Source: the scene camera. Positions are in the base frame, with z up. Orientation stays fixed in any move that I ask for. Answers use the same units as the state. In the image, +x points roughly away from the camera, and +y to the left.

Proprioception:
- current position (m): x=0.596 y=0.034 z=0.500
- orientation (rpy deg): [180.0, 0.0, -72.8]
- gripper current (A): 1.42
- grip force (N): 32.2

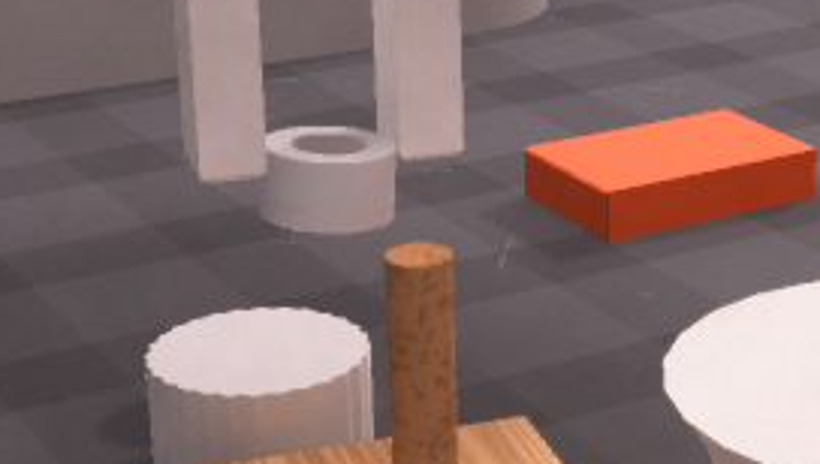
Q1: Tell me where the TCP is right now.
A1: x=0.596 y=0.034 z=0.500

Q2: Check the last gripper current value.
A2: 1.42 A
